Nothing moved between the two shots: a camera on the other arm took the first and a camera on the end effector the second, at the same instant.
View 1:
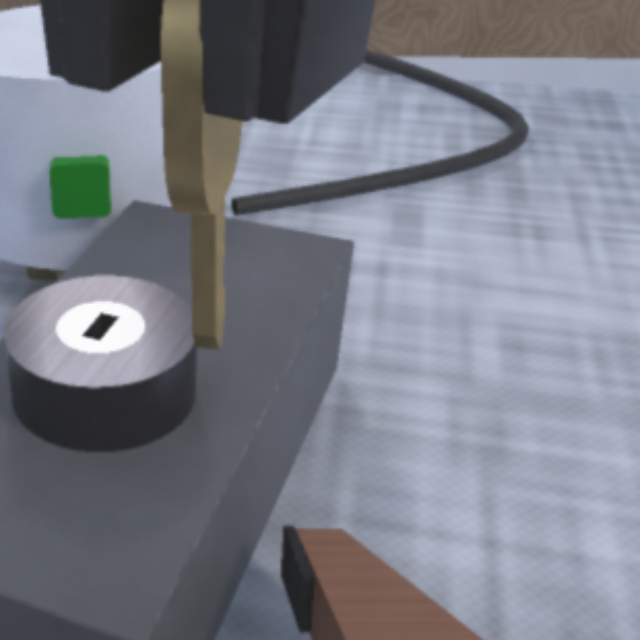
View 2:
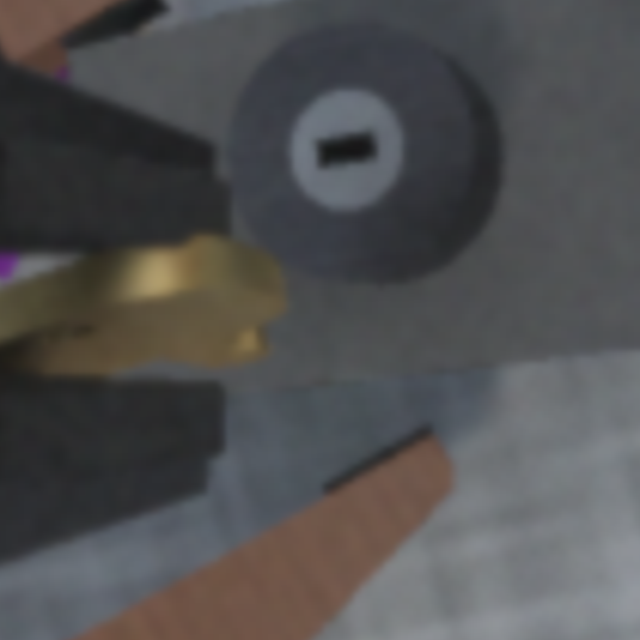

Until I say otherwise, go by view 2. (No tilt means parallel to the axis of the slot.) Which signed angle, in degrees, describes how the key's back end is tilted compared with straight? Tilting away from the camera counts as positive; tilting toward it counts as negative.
-4°
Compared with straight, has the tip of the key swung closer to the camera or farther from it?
farther
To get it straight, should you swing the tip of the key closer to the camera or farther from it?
closer
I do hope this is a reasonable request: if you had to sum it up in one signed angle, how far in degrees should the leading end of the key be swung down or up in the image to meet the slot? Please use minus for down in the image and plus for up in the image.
+5°
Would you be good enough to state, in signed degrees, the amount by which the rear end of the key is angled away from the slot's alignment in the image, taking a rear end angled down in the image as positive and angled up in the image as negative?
-5°
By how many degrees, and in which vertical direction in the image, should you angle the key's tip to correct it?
5° up
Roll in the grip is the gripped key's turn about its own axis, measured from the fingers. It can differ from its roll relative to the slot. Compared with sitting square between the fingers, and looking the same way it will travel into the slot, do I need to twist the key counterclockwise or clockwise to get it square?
clockwise
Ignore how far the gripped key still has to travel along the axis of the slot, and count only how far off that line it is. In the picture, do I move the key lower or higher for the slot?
Move it higher in the picture.
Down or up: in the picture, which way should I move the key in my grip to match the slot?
up
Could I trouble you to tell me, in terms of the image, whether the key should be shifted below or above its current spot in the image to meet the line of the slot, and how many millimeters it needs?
Above, 21 mm
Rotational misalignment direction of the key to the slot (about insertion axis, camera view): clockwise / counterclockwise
counterclockwise
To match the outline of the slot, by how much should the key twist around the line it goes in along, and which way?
Clockwise, 10°.
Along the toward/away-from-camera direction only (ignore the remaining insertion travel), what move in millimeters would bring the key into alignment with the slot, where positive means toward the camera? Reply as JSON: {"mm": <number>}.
{"mm": 4}
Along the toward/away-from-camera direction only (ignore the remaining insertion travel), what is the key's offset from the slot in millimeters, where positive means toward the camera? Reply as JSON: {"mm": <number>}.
{"mm": -4}
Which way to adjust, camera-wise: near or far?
Near.
